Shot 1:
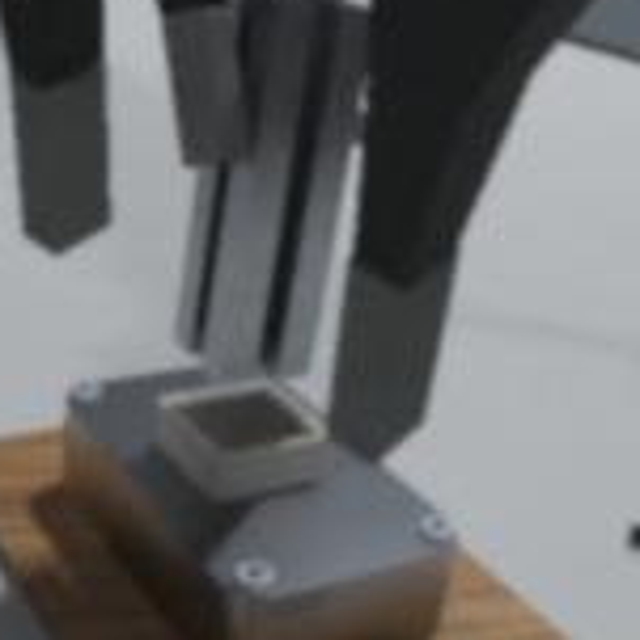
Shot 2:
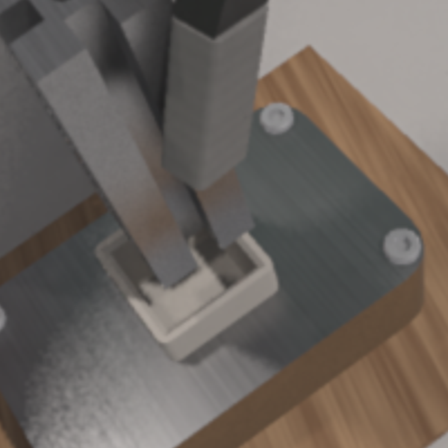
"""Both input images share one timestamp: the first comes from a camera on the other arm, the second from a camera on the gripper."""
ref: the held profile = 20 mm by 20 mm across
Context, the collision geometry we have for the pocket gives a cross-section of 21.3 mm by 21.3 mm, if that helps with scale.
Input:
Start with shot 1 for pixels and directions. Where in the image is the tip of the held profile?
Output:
[240, 357]

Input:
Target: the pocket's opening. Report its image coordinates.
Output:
[244, 416]

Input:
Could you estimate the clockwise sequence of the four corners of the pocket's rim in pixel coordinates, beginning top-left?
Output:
[172, 401], [264, 385], [318, 431], [222, 450]

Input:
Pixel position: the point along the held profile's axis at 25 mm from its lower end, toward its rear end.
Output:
[259, 240]

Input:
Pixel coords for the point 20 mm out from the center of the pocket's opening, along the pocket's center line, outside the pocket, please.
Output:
[253, 324]

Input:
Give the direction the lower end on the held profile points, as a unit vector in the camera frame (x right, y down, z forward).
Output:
[-0.12, 0.88, 0.45]

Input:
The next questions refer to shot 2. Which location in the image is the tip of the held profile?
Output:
[180, 218]

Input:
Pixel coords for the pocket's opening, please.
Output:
[180, 257]

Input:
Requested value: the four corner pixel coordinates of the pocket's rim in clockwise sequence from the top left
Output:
[108, 250], [194, 190], [257, 264], [166, 329]

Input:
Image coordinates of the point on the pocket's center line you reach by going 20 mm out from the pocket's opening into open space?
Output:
[158, 208]

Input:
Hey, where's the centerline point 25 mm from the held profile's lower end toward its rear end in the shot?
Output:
[149, 157]

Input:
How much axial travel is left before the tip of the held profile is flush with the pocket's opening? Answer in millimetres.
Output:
11.6 mm

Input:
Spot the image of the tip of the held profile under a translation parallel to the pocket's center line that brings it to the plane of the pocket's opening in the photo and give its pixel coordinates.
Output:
[192, 246]

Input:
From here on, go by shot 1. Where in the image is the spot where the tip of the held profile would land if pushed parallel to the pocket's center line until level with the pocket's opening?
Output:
[235, 409]

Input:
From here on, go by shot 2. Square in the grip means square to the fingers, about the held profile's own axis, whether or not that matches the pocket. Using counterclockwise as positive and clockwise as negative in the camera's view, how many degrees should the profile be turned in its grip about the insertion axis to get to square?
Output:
+16°

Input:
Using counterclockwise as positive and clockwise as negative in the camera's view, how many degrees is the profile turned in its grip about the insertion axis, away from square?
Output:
-16°

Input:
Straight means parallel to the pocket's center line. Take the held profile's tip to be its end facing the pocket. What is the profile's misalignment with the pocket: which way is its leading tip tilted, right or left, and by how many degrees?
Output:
Right, 2 degrees

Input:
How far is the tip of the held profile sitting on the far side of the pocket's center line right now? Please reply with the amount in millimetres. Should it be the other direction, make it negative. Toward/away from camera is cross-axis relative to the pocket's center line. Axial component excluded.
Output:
1.2

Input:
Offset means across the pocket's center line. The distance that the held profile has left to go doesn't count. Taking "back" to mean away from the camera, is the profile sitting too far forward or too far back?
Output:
too far back

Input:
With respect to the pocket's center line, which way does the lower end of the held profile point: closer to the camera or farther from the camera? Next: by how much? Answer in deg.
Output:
3° farther

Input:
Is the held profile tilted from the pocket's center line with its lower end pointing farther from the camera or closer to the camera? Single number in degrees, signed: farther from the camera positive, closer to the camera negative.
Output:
3

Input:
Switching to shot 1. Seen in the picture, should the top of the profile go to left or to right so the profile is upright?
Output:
left
